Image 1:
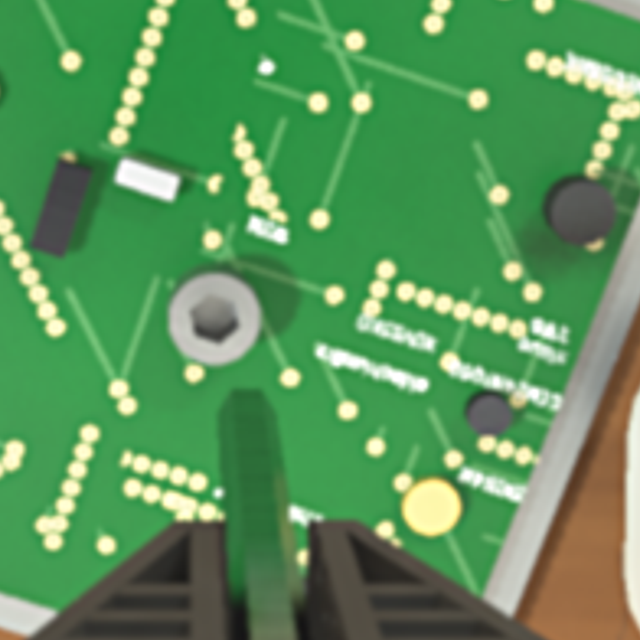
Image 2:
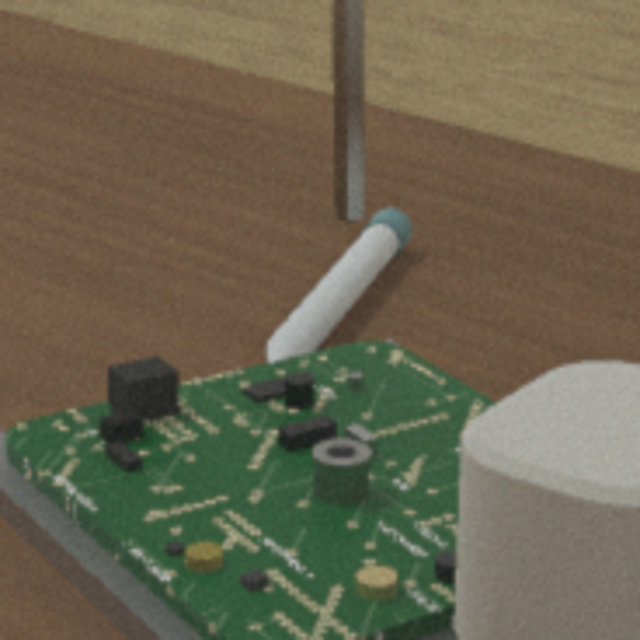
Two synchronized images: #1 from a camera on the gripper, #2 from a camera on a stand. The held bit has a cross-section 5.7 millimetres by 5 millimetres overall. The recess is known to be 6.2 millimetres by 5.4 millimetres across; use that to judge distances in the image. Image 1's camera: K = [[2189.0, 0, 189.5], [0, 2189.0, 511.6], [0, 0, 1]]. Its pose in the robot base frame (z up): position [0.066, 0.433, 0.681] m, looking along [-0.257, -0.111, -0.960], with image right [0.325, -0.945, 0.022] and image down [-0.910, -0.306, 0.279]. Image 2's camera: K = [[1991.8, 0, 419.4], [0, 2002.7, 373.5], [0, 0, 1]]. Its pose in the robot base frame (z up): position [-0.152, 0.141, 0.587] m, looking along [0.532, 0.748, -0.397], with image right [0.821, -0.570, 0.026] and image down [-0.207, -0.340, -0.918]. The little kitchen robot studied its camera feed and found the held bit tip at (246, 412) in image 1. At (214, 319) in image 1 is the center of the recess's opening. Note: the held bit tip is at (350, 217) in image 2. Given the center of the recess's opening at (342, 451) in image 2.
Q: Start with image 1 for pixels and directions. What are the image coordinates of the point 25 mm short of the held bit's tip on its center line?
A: (253, 484)
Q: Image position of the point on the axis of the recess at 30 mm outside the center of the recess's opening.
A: (224, 376)
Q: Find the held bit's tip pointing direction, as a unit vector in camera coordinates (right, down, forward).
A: [0.00, -0.29, 0.96]
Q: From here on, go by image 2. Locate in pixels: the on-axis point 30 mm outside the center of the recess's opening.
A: (343, 293)
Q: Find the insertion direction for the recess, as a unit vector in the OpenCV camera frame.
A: [-0.03, 0.92, 0.40]
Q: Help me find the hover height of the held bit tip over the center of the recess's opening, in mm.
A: 44
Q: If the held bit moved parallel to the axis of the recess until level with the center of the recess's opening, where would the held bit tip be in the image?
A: (347, 455)
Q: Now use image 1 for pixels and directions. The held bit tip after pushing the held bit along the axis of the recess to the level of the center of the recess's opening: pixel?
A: (228, 322)
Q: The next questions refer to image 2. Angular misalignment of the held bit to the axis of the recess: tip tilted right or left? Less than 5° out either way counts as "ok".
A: ok
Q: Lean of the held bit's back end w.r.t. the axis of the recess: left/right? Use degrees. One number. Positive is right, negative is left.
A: -1
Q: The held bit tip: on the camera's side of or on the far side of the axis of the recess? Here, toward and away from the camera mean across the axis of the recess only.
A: Camera's side
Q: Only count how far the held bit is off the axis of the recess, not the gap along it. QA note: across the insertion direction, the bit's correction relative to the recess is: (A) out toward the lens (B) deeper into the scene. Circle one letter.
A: B
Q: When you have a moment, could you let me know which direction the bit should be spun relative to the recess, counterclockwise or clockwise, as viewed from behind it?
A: Clockwise
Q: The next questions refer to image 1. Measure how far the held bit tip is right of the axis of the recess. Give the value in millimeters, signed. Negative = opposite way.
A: 2
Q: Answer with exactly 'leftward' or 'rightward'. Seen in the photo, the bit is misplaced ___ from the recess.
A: rightward
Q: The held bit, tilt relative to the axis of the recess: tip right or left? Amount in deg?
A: 1° right
